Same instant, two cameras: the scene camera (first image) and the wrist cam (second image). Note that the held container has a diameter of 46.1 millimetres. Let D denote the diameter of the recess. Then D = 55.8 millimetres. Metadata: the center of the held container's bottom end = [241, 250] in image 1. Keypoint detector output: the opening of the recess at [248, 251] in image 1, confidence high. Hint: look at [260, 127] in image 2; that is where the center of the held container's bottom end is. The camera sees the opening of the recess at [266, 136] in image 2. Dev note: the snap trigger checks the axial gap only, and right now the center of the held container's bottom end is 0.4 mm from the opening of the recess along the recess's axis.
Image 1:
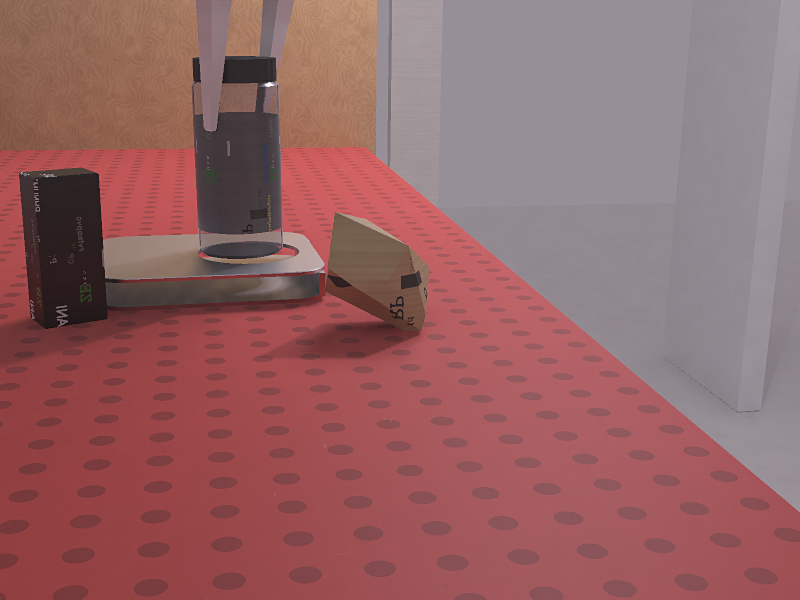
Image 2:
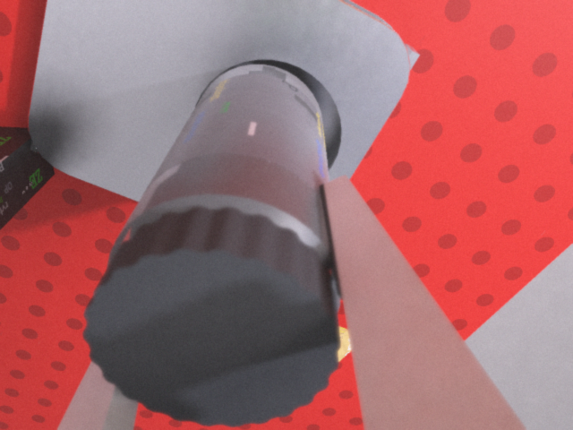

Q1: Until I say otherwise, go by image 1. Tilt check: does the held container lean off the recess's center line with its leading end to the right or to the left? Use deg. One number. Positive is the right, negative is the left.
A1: 1

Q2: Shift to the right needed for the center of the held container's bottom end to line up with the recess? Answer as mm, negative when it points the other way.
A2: 4

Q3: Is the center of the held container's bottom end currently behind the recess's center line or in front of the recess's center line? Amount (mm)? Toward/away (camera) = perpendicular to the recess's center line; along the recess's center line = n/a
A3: behind, 2 mm

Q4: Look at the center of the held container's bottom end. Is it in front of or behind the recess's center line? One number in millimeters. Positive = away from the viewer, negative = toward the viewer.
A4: 2

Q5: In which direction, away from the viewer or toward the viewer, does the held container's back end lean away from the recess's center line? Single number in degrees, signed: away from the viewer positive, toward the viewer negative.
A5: 0
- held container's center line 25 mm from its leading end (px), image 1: [239, 205]
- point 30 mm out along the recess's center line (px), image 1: [247, 198]
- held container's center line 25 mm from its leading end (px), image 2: [253, 155]
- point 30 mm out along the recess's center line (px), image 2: [261, 173]
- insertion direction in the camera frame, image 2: [0.02, -0.54, 0.84]
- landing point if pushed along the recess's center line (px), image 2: [260, 126]
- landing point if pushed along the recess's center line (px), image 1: [241, 251]
